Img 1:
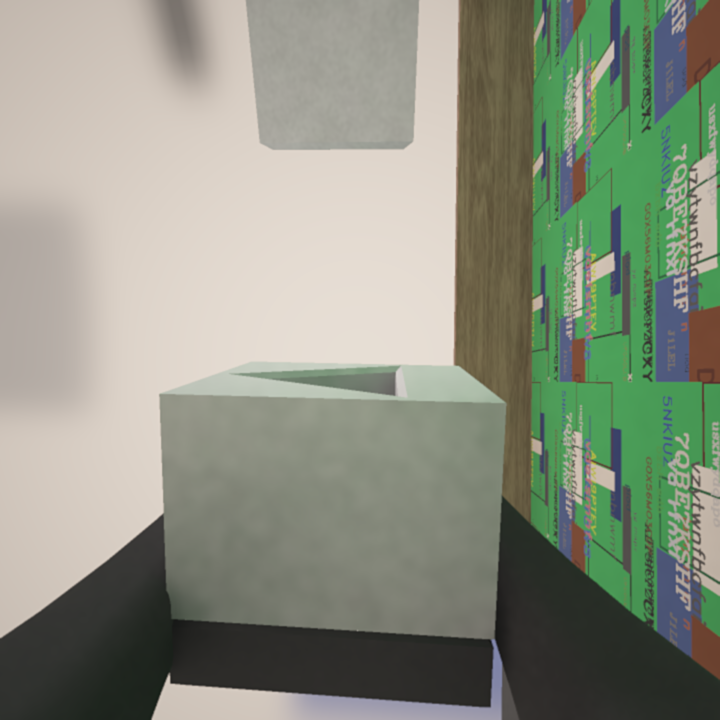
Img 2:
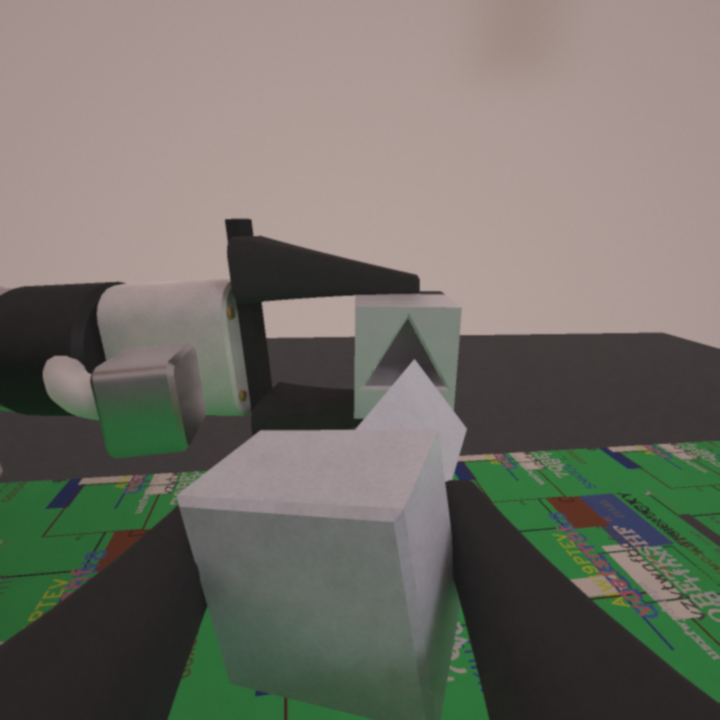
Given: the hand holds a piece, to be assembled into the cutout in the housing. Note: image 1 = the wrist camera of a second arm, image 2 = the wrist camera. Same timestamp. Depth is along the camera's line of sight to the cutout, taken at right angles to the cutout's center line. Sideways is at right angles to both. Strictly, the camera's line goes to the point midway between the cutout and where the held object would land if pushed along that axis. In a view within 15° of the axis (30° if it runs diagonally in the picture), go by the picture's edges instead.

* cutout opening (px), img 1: [343, 376]
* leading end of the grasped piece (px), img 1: [351, 148]
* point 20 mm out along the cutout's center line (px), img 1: [345, 243]
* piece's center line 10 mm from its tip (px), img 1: [350, 67]
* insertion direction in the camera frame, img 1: [-0.01, 0.99, 0.11]
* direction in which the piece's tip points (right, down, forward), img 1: [0.01, 0.90, 0.45]
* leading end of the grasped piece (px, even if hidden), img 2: [421, 405]
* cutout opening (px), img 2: [406, 364]
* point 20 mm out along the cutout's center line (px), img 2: [413, 385]
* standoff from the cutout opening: 34 mm
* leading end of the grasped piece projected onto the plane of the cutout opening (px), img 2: [407, 367]
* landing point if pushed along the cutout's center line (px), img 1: [349, 376]
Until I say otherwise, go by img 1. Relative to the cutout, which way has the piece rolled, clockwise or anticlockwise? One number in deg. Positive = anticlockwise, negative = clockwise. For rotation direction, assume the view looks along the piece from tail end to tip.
10
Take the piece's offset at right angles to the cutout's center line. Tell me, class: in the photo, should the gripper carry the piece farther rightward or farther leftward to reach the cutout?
It should carry it farther leftward.
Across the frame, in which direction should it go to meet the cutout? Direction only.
left
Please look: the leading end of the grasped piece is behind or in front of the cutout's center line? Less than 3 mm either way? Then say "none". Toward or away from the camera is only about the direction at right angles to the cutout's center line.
none
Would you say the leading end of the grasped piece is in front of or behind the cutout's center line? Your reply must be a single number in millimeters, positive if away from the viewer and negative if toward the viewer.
1
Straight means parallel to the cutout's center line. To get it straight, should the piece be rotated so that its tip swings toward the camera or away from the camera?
Toward the camera
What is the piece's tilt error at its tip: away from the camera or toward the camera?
The tip is off by 20° away from the camera.
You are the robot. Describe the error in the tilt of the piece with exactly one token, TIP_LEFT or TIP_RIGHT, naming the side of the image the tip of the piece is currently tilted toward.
TIP_RIGHT
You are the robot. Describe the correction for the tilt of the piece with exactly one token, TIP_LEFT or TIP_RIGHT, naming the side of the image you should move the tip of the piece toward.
TIP_LEFT
